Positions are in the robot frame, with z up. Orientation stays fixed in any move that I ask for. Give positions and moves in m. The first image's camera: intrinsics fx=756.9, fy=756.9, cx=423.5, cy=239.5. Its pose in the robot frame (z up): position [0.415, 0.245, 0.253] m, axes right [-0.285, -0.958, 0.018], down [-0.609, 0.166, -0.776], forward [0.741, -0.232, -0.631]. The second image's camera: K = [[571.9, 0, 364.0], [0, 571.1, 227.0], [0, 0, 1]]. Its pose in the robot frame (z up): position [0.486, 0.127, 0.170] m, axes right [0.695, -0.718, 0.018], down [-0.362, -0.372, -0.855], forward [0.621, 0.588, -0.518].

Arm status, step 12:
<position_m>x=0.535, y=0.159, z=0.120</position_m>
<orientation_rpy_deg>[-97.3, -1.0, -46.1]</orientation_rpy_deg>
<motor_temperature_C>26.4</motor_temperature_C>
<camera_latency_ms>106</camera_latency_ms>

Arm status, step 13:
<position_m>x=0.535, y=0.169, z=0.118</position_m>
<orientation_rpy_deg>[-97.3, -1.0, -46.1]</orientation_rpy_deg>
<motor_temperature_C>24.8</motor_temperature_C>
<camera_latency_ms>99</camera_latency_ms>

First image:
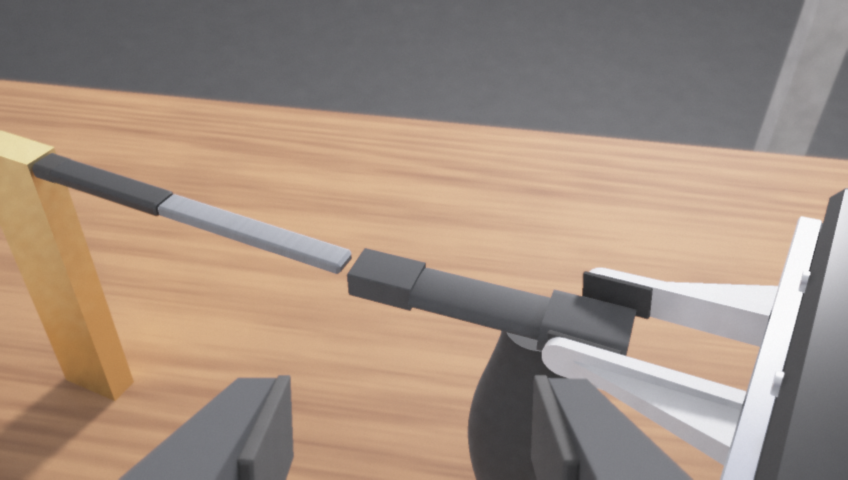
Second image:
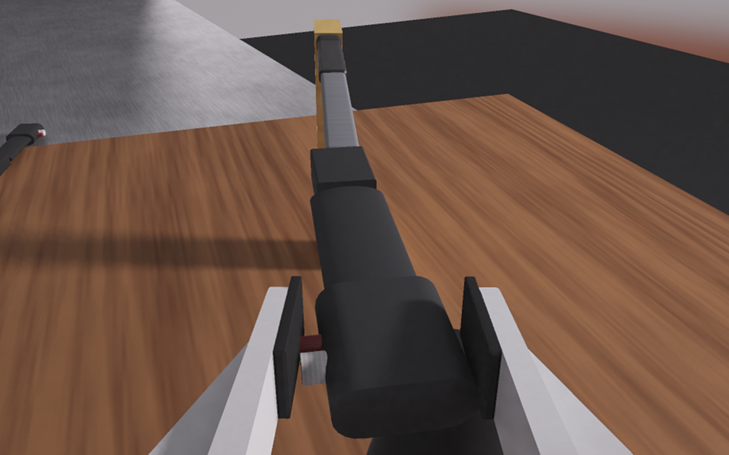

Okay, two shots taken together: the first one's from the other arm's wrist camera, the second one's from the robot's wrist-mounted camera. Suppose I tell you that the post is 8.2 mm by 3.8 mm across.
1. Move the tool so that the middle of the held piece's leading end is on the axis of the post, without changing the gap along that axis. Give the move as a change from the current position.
x=0.001, y=-0.001, z=0.000

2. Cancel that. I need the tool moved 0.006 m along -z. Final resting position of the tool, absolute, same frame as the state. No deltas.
x=0.535, y=0.169, z=0.112

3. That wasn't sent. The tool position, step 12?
x=0.535, y=0.159, z=0.120
